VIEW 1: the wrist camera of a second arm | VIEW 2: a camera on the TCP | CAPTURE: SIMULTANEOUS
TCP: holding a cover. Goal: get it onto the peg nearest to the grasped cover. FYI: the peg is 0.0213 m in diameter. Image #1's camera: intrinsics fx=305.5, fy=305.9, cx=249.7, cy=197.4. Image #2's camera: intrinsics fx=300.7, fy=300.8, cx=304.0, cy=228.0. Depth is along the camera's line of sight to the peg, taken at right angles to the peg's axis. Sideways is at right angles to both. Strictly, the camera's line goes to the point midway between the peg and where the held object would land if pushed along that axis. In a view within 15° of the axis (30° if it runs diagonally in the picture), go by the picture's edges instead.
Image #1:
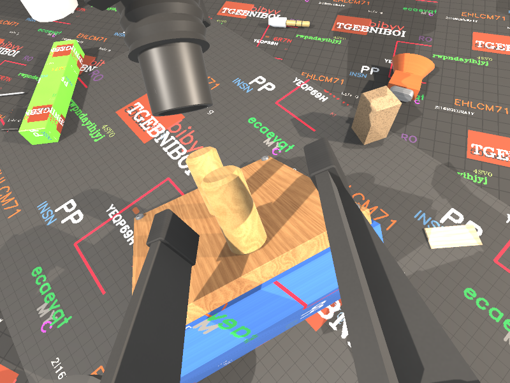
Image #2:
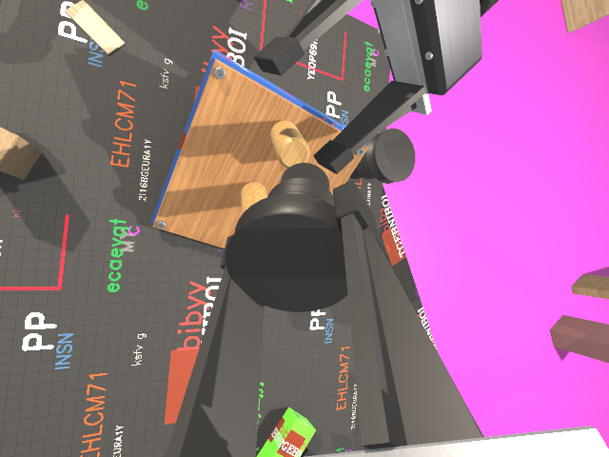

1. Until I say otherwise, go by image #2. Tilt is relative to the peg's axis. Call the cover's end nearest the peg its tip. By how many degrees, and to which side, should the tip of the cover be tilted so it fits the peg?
16° to the left

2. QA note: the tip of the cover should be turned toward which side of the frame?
Left

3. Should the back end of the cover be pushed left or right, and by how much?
Right, 16°

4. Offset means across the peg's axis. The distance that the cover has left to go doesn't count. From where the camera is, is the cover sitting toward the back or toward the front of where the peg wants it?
back
